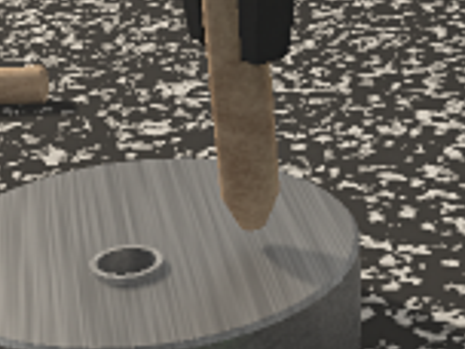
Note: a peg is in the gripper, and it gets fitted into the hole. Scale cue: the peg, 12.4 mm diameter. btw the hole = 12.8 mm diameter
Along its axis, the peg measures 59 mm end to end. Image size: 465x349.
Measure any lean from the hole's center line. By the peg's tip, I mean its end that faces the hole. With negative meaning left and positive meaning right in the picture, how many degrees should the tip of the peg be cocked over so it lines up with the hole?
-2°
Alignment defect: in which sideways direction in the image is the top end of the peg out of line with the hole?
Left
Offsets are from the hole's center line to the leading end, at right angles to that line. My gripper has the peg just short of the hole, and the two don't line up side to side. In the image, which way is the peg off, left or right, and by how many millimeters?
Right, 27.2 mm
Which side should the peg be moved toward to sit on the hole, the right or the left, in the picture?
left
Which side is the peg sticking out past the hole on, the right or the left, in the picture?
right
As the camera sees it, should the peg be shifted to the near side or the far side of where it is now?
the near side
